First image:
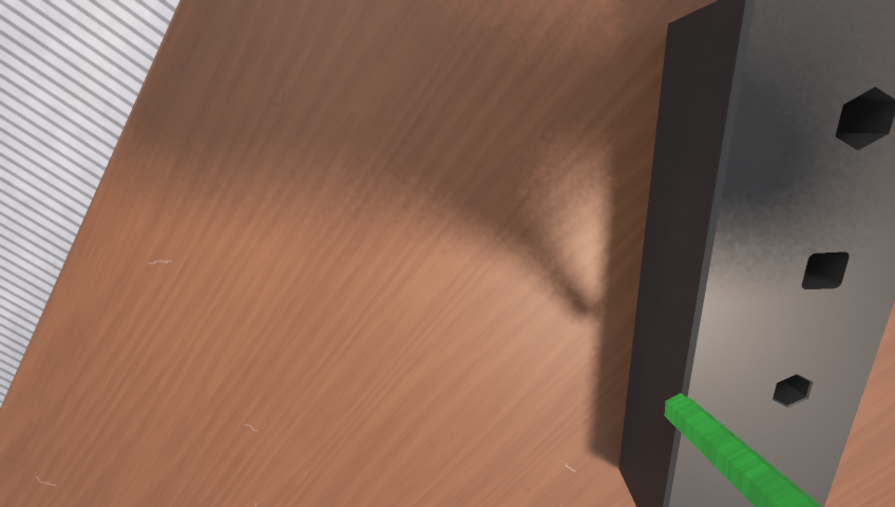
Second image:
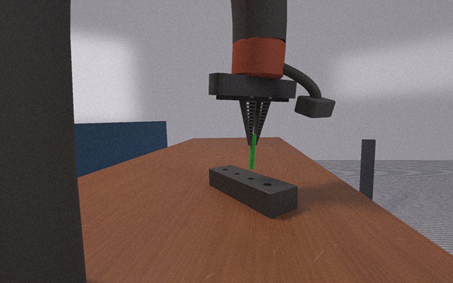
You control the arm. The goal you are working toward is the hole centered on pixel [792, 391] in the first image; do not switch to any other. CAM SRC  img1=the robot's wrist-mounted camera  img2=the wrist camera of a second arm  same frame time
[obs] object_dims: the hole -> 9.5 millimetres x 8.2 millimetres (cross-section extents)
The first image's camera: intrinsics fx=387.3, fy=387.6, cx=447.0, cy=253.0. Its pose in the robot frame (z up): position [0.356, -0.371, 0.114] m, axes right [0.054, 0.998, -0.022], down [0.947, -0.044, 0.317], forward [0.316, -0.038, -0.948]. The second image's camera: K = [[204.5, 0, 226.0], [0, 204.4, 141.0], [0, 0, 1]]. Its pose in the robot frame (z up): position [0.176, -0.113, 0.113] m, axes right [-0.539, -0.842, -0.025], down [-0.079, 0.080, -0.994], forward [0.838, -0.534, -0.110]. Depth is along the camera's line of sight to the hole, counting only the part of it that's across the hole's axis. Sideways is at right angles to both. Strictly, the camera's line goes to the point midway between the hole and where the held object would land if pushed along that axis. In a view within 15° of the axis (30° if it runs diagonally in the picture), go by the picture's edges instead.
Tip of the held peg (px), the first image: (679, 408)
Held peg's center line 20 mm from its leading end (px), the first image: (739, 463)
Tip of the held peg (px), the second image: (251, 168)
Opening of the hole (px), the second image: (237, 173)
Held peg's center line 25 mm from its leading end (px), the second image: (252, 154)
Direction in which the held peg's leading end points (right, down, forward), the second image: [-0.03, 0.96, 0.27]
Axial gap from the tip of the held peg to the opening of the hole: 3 mm
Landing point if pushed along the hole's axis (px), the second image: (251, 170)
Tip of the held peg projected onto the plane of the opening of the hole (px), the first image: (673, 400)

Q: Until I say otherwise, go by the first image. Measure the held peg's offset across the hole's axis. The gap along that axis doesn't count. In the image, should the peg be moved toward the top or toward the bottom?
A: Top

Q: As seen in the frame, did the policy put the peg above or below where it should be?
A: Below

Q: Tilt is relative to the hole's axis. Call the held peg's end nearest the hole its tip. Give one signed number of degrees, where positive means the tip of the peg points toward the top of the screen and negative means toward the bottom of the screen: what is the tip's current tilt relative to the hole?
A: -8.5

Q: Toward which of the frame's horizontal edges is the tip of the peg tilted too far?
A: Toward the bottom edge

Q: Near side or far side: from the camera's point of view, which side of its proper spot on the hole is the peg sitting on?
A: Near side

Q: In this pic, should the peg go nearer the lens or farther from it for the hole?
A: Farther

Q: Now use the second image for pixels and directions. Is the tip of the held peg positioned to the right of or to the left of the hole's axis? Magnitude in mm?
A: 22 mm right
